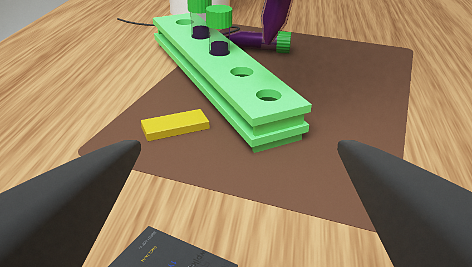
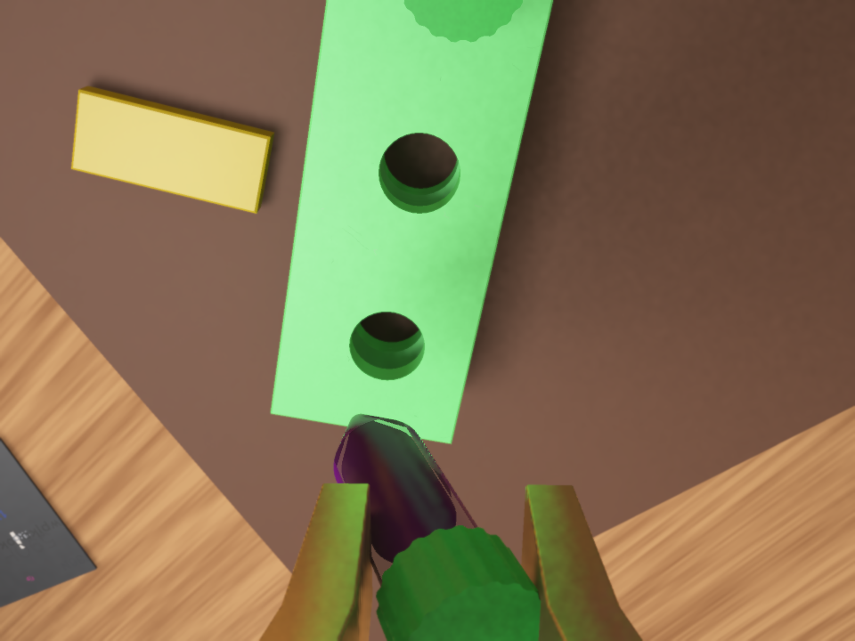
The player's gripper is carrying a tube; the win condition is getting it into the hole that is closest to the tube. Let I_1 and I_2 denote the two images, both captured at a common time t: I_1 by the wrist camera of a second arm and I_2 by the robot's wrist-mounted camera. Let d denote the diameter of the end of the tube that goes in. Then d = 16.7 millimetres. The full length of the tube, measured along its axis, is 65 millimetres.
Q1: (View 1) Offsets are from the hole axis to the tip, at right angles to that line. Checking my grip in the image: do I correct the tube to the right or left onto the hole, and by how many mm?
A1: Right, 2.9 mm
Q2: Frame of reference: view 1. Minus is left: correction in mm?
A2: 2.9 mm
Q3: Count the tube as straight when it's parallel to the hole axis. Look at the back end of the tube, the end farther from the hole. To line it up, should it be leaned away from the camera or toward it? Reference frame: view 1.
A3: Toward it
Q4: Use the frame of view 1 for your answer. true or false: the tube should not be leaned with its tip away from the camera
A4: false
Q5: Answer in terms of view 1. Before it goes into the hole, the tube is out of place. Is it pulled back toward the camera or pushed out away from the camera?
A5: Pulled back
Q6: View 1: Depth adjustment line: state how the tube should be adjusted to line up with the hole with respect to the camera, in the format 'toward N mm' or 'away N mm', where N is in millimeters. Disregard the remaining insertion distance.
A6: away 1.9 mm
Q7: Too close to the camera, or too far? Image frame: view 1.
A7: Too close.
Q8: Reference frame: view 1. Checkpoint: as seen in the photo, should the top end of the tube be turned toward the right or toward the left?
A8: left
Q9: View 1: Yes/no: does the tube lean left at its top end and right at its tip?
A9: no
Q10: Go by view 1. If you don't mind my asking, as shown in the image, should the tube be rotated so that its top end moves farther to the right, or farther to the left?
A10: Its top end should move 13° farther to the left.
